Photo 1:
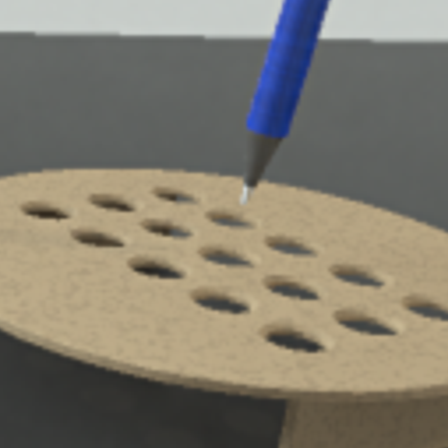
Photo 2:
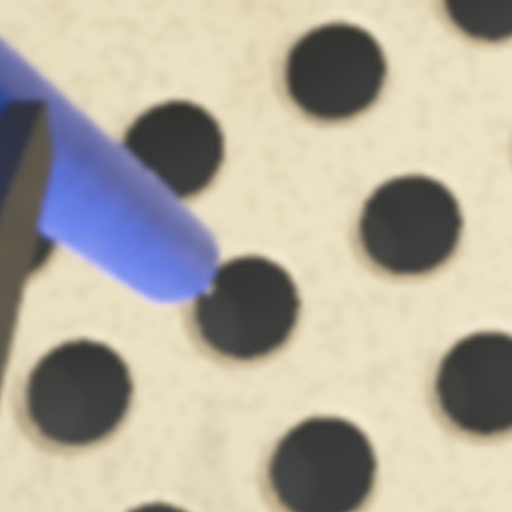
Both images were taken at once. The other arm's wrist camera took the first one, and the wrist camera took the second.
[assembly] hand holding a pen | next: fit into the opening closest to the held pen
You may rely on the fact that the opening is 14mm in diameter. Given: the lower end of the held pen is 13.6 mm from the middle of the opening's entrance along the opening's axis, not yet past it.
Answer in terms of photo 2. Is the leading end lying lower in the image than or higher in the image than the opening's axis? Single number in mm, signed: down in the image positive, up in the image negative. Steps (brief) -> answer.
Leading end at [208, 286], opening at [244, 306]
Gap along the axis ≈ 13.6 mm
Pushed straight in, it lands at [234, 290]
Its miss has a component of 16.0 px up in the image
Scale that way ≈ 7.66 px/mm
Offset = 16.0 / 7.66 = 2.1 mm
=> -2.1
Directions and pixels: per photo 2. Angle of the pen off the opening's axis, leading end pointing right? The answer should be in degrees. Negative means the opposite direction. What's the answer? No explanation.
-2
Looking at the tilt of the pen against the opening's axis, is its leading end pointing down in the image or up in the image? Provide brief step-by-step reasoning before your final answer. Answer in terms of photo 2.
Leading end at [208, 286]
50 mm back along its center line: [102, 203]
If it were straight, that would be at [80, 266]
The difference has a component of 63.7 px up in the image
At about 10.05 px/mm, that's 63.7 / 10.05 = 6.3 mm
Its rear end leans asin(6.3 / 50) = 7° that way, so its leading end points down in the image
=> down
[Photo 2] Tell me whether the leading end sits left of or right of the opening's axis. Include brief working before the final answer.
Leading end at [208, 286], opening at [244, 306]
Gap along the axis ≈ 13.6 mm
Pushed straight in, it lands at [234, 290]
Its miss has a component of 11.2 px left
Scale that way ≈ 7.73 px/mm
Offset = 11.2 / 7.73 = 1.4 mm
=> left
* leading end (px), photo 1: [244, 204]
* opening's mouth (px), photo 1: [229, 255]
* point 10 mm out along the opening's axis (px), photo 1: [235, 218]
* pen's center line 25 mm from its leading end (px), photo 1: [273, 110]
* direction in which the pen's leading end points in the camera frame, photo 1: [-0.22, 0.89, 0.39]
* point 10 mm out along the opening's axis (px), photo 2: [225, 304]
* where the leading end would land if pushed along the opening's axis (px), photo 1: [235, 254]
